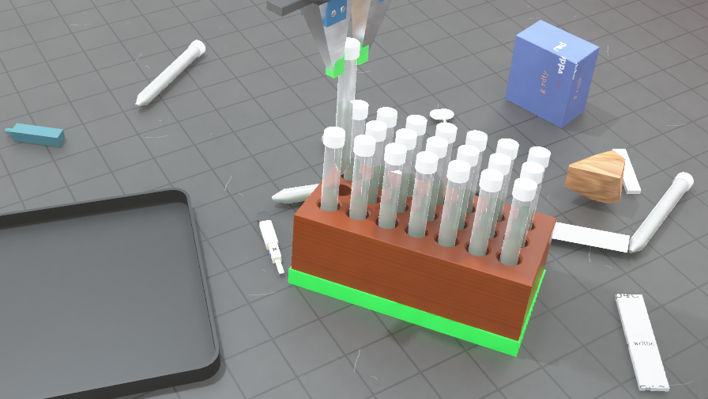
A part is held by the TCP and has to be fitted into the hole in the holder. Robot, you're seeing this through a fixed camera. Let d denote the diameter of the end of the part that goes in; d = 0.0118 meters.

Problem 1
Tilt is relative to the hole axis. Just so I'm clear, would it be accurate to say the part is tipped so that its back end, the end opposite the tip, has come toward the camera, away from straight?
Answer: Yes

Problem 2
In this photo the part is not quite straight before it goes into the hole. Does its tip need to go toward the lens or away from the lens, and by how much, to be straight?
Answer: Toward the lens, 4°

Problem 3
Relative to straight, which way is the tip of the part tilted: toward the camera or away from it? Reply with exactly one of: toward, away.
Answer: away

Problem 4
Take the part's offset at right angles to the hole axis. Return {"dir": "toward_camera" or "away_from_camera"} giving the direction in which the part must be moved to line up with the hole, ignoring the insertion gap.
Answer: {"dir": "toward_camera"}

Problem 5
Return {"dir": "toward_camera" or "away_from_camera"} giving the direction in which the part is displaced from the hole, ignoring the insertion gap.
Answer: {"dir": "away_from_camera"}

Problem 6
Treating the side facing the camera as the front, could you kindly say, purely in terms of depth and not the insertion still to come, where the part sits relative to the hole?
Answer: Behind it
